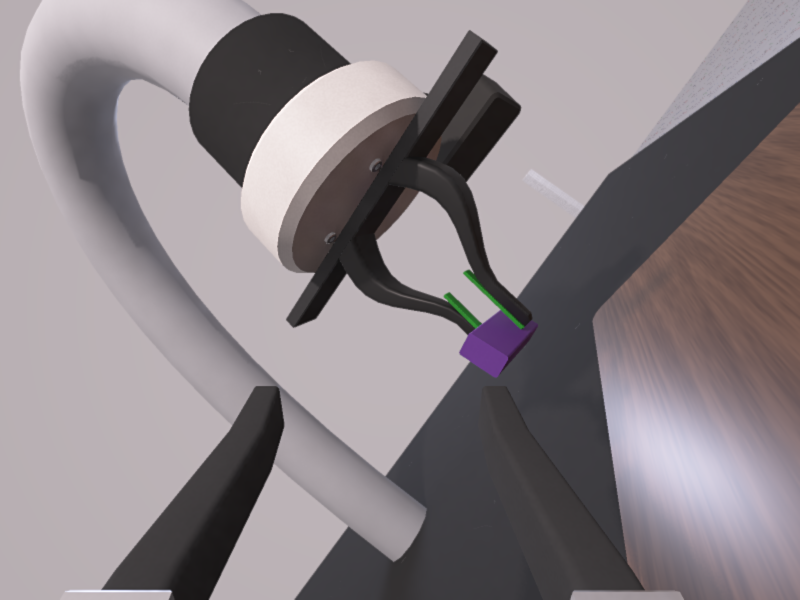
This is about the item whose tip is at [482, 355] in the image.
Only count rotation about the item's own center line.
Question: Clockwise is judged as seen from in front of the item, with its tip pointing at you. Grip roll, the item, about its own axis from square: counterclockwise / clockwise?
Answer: counterclockwise

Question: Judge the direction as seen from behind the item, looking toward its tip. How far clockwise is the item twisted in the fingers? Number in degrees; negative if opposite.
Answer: 14
